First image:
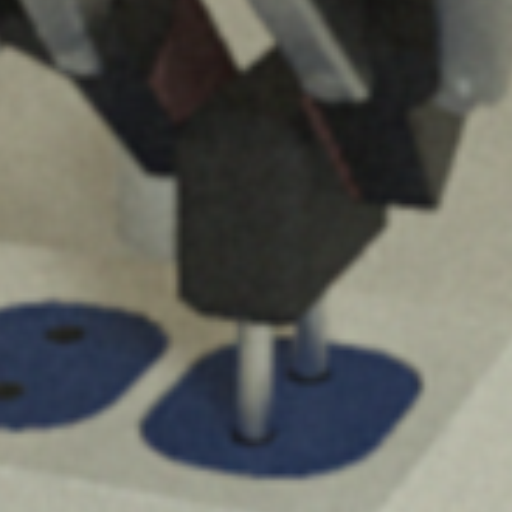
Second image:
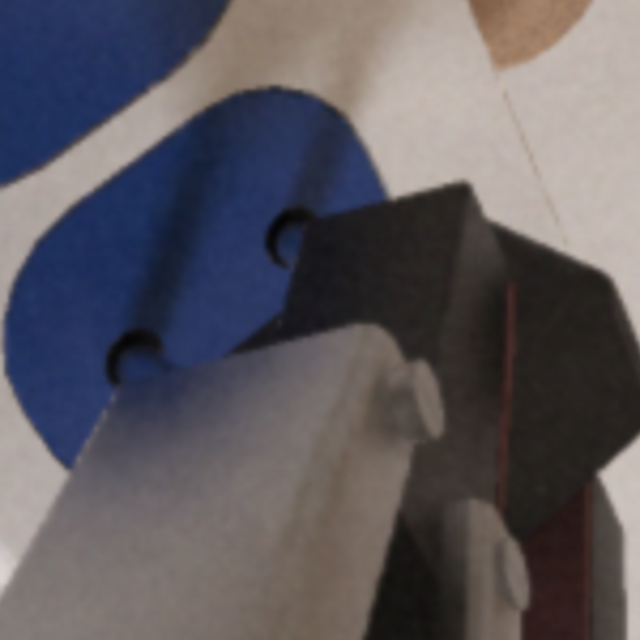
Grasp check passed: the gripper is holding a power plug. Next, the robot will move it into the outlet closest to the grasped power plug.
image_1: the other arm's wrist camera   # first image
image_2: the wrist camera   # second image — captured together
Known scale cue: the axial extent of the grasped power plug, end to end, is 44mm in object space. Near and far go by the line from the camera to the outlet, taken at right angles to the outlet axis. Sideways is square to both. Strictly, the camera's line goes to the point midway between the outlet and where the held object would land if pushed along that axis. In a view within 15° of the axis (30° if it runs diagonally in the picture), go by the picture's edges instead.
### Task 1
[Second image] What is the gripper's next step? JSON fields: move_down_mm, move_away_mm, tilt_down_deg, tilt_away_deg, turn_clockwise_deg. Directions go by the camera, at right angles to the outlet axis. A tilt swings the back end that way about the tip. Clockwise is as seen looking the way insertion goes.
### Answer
{"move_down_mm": -0.3, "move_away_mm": -0.2, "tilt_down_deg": 0, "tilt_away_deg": 0, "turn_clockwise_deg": 0}
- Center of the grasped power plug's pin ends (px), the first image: (282, 403)
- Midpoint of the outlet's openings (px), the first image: (281, 403)
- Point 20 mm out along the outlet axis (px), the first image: (283, 262)
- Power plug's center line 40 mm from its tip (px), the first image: (286, 109)
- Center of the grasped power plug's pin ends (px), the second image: (216, 301)
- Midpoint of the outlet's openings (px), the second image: (215, 297)
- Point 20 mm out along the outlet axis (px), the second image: (333, 369)
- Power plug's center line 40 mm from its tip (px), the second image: (475, 458)
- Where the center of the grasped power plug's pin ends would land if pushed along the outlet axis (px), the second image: (215, 301)
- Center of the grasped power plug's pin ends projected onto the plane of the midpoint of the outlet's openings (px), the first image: (282, 404)

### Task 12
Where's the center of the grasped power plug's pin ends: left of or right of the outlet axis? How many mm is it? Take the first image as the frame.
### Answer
Right, 0.2 mm

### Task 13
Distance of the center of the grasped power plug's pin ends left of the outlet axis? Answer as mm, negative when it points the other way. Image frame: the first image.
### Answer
-0.2
